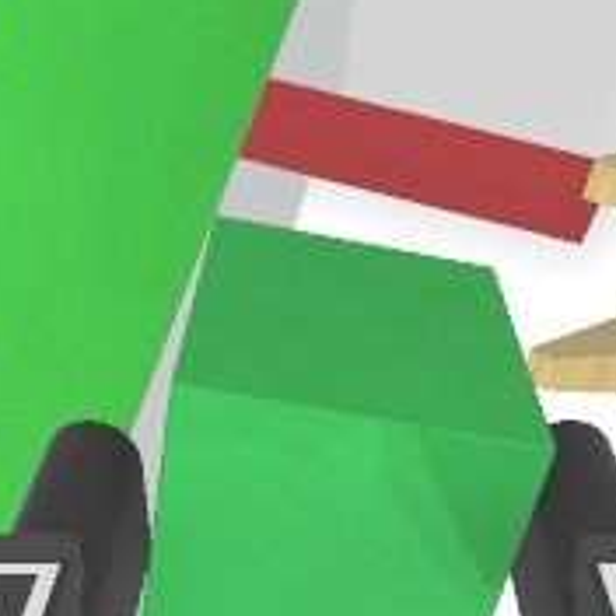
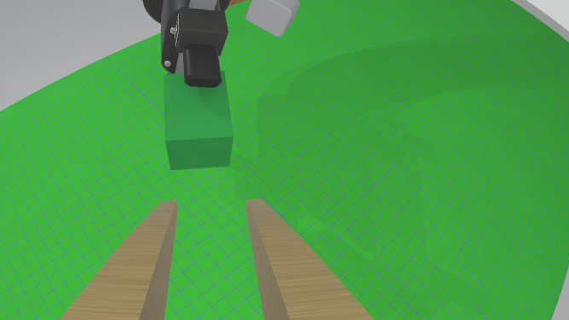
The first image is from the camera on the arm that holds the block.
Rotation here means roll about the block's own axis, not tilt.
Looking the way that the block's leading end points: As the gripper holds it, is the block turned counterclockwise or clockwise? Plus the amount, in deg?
clockwise, 11°
